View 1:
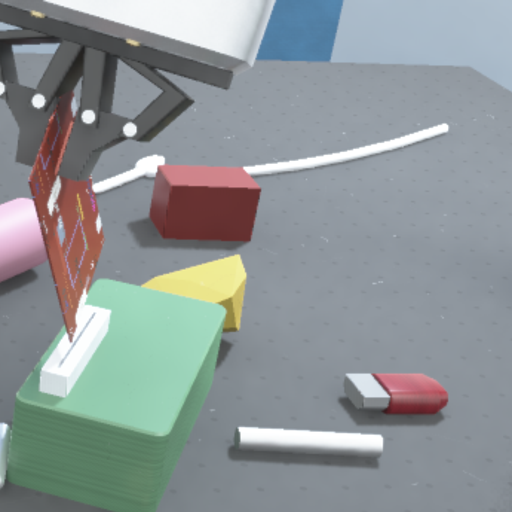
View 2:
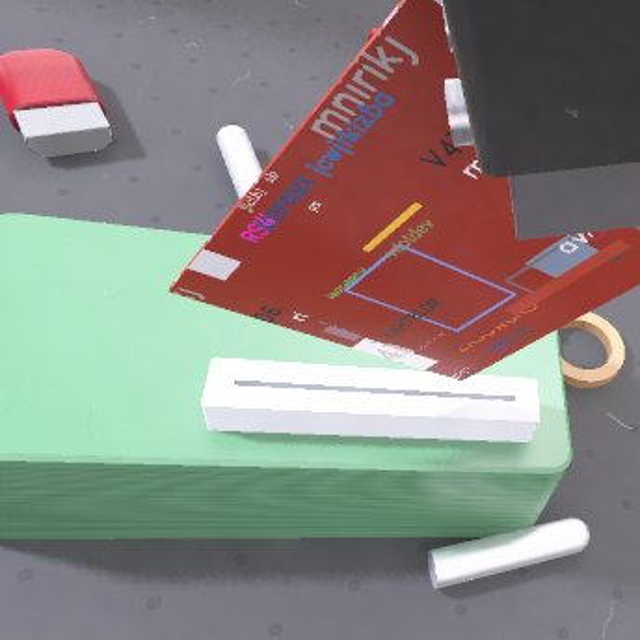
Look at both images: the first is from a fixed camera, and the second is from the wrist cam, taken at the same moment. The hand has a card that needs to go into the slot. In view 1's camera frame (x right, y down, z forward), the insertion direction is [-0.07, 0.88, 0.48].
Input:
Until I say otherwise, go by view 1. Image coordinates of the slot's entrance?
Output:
[77, 339]
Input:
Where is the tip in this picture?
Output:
[87, 290]
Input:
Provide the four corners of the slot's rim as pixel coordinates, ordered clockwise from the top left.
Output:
[93, 312], [96, 313], [60, 367], [57, 366]
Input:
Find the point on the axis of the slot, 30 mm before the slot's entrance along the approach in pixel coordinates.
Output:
[88, 268]
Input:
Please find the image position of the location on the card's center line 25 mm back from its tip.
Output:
[77, 246]
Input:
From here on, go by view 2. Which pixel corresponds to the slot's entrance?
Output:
[384, 391]
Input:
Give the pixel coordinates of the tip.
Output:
[335, 341]
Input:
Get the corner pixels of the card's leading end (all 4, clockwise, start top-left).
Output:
[178, 290], [455, 376], [455, 380], [177, 295]
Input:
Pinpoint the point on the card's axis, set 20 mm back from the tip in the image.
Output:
[394, 296]
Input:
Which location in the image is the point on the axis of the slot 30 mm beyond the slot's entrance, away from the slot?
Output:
[396, 295]
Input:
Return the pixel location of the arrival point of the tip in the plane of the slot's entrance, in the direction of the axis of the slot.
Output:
[334, 391]
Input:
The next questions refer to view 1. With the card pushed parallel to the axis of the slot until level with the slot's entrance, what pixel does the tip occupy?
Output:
[81, 329]
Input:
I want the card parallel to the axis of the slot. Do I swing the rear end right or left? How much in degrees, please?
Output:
14 deg right
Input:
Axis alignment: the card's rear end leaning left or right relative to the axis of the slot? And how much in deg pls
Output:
14 deg left
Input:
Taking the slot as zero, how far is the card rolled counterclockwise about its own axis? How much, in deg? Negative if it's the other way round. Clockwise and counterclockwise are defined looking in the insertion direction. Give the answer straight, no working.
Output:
1
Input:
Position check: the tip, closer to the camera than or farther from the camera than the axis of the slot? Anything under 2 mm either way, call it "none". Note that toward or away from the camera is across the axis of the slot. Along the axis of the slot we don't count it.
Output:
farther
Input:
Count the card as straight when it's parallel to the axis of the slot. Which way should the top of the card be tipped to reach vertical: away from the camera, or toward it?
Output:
away
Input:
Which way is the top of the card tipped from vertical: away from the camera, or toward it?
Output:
toward
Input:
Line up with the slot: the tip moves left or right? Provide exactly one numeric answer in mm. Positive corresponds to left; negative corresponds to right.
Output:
1
